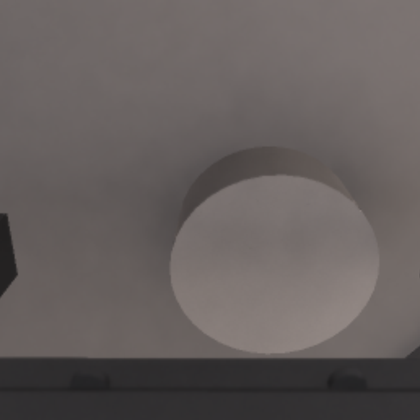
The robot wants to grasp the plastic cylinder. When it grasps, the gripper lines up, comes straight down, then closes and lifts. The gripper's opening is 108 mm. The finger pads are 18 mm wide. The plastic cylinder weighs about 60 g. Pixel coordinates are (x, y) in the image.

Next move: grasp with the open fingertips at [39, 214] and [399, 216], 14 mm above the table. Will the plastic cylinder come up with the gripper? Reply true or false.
true
